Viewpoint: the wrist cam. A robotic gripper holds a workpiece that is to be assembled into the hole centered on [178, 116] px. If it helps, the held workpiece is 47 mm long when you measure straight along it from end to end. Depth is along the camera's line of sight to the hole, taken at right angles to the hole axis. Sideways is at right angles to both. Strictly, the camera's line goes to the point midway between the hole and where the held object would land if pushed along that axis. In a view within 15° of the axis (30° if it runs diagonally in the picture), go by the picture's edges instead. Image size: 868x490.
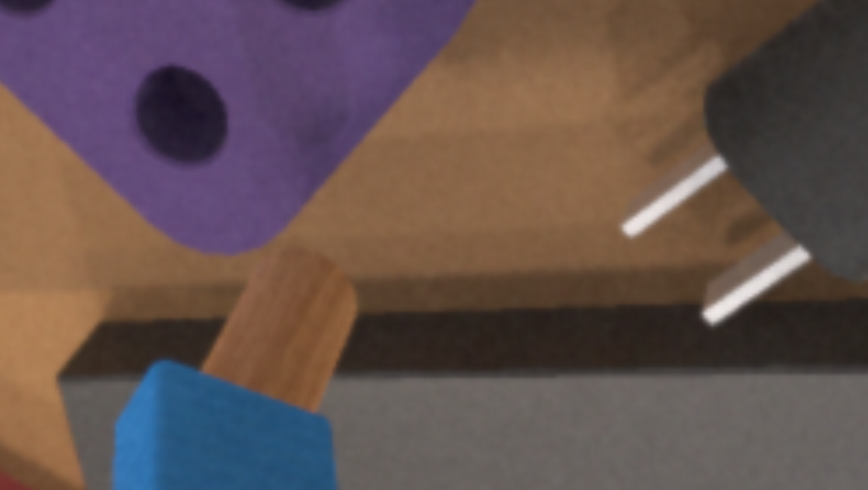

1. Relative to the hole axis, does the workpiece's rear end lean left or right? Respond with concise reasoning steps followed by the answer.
Leading end at [304, 295]
10 mm back along its center line: [277, 352]
If it were straight, that would be at [272, 347]
The difference has a component of 6.4 px right
At about 10.38 px/mm, that's 6.4 / 10.38 = 0.6 mm
Its rear end leans asin(0.6 / 10) = 3° that way, so its leading end points left
Answer: Right

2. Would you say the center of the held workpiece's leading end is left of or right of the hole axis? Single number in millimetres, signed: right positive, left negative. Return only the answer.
22.6
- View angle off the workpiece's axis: 37°
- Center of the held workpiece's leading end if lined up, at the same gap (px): [140, 157]
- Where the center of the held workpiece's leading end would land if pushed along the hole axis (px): [334, 245]
